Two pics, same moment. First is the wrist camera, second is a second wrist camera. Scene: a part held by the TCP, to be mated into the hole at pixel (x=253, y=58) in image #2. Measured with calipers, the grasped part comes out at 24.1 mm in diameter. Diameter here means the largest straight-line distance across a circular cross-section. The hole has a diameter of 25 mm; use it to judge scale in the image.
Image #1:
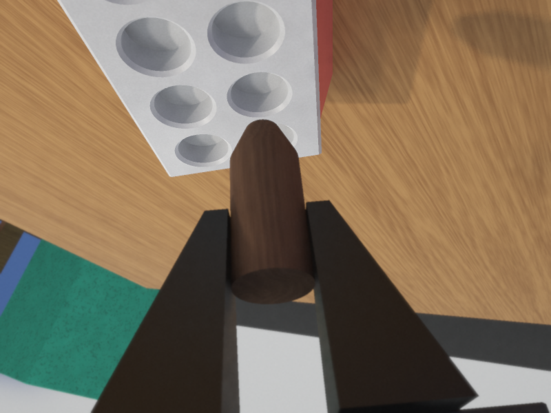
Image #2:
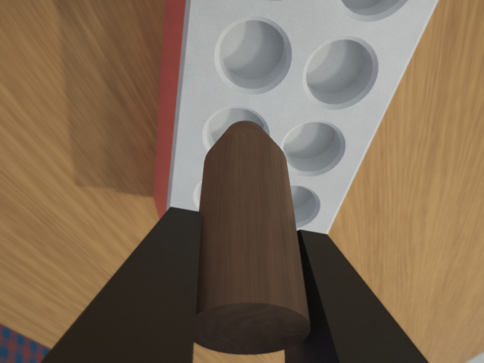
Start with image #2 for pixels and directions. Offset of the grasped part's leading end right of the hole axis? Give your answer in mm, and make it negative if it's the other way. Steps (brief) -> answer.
Tip at (244, 137), hole at (253, 58)
Gap along the axis ≈ 31.1 mm
Pushed straight in, it lands at (243, 97)
Its miss has a component of 12.2 px left
Scale that way ≈ 2.66 px/mm
Offset = 12.2 / 2.66 = 4.6 mm
Answer: -4.6
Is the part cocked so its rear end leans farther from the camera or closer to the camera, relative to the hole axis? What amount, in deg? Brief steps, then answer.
If it were straight, the part would be seen about 29° from end-on
It's seen about 37° from end-on
Its rear end leans 37 - 29 = 8° farther from the camera, so its tip points closer to the camera
Answer: Farther, 8°
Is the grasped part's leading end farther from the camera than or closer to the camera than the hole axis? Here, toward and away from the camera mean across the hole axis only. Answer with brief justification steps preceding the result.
Image #2: tip at (244, 137), hole at (253, 58)
Image #1: tip at (262, 132), hole at (259, 96)
Let g be the gap along the axis, d the offset away from image #2's camera, and s the offset to the right in image #2
s ≈ -4.6 mm
In image #2 it looks 23.3 mm out along the axis: 0.3 g + 0.95 d + 0.05 s = 23.3
In image #1 it looks 12.8 mm out along the axis: 0.75 g - 0.63 d + 0.22 s = 12.8
Solving: g = 31.0 mm, d = 15.0 mm
Answer: Farther
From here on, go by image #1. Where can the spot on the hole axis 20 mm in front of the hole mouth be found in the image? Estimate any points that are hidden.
(264, 133)
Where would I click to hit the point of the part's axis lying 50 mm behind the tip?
(270, 250)
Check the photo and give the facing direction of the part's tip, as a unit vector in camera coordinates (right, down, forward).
[-0.07, -0.81, 0.58]
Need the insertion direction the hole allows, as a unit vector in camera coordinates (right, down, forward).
[-0.11, -0.88, 0.46]
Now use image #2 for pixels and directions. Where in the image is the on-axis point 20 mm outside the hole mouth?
(255, 77)
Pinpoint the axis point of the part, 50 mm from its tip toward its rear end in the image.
(247, 276)
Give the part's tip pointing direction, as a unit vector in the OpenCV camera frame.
[0.00, -0.70, 0.71]
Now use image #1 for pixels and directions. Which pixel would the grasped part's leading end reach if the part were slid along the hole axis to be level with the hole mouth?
(255, 69)
